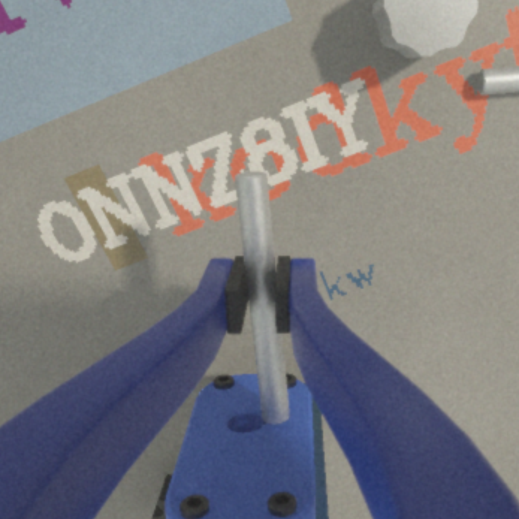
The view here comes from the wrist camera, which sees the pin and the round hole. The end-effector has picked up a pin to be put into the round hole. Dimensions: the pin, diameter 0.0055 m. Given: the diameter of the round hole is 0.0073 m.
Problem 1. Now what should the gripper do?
Tilt the pin's back end 3.6 deg to the right, pivoting on its tip. Shift the pin 6.1 mm to the left. Then guide it straight in.
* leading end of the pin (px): (276, 417)
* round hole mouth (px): (245, 420)
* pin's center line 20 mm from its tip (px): (266, 326)
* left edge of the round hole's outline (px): (227, 421)
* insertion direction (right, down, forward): [-0.01, 0.92, 0.39]
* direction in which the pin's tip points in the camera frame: [0.05, 0.92, 0.39]
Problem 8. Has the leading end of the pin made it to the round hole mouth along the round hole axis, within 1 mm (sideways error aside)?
yes
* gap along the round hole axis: 0.5 mm
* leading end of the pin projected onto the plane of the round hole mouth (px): (276, 419)
